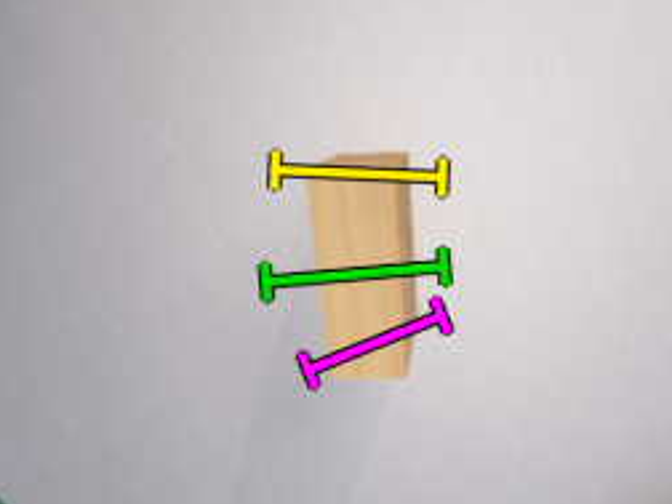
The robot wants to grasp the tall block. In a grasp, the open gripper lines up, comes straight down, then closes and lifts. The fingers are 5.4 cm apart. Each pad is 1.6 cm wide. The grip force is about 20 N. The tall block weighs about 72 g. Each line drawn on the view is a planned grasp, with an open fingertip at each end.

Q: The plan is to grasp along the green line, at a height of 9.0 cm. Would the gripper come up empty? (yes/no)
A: yes
